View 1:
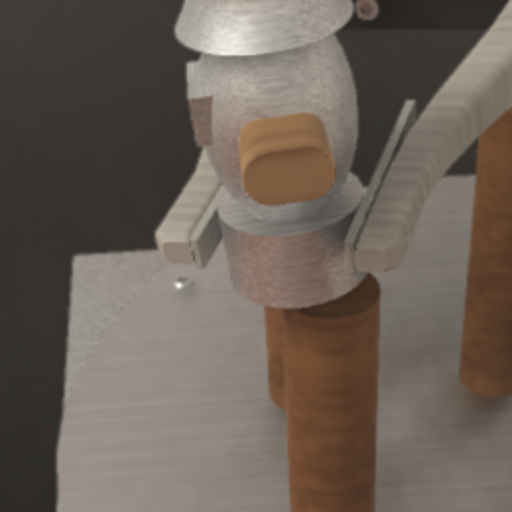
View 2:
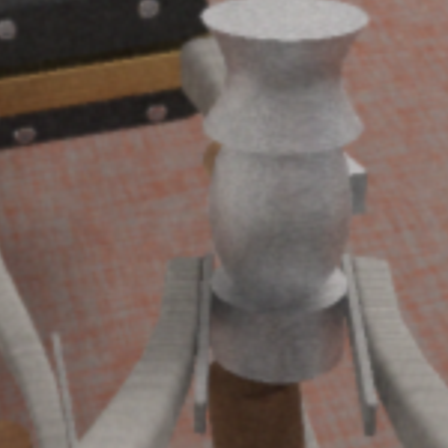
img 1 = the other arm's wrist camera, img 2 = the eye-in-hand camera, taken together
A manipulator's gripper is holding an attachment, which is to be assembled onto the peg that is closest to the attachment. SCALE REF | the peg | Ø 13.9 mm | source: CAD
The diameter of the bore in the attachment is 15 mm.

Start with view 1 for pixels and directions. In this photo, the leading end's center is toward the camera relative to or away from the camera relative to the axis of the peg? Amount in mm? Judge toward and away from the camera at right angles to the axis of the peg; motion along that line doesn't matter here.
Away, 0.2 mm
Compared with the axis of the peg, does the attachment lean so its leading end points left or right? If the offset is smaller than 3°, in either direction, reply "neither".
Right
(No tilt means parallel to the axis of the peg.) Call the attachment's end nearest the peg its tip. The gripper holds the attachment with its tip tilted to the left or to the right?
The tip is tilted to the right.
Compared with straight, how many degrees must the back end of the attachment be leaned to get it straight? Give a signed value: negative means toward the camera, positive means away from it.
-2°
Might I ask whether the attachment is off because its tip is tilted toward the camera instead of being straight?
Yes
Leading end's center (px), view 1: (300, 270)
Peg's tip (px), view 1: (330, 289)
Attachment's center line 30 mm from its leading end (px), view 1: (269, 54)
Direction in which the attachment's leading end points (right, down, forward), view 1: [0.11, 0.72, 0.68]
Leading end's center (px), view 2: (277, 348)
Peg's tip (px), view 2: (251, 372)
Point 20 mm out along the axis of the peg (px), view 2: (237, 249)
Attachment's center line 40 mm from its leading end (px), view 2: (283, 84)
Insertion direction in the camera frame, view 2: [0.11, 0.91, 0.41]
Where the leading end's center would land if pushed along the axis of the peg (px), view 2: (279, 366)
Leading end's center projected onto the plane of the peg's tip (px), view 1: (300, 289)
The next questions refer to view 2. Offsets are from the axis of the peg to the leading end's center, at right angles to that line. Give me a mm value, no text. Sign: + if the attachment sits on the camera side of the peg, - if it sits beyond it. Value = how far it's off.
-0.7
